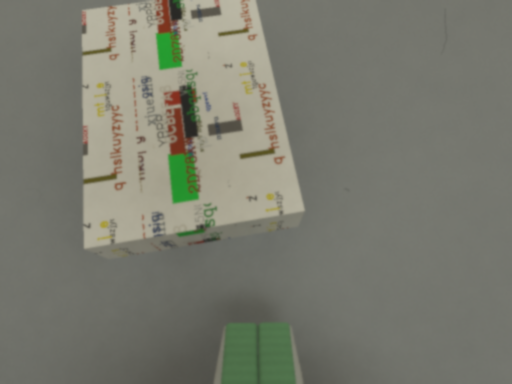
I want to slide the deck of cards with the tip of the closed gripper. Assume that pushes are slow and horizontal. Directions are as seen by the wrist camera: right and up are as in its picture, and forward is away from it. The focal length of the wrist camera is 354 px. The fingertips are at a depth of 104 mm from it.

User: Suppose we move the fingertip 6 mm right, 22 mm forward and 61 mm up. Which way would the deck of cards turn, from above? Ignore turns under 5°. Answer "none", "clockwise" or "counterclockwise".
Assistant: counterclockwise

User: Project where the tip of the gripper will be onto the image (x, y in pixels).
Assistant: (275, 147)

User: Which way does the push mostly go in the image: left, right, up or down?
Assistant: up

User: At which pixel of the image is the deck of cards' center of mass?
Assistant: (185, 114)
